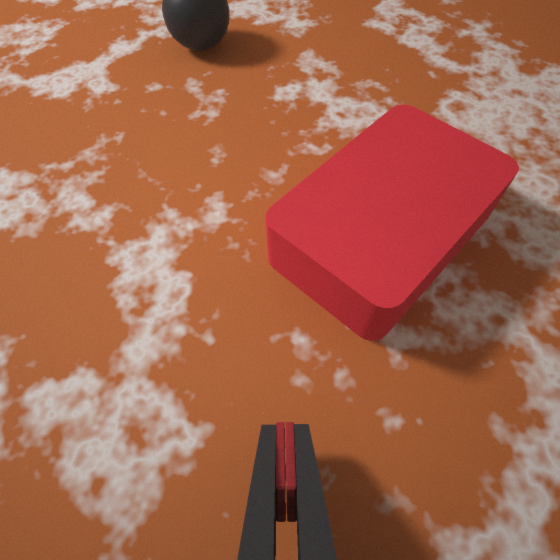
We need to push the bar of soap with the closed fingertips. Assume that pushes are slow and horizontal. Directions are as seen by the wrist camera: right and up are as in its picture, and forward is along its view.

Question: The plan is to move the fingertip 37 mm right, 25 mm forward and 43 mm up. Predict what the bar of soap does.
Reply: It slides, and turns counterclockwise by about 10° (seen from above).
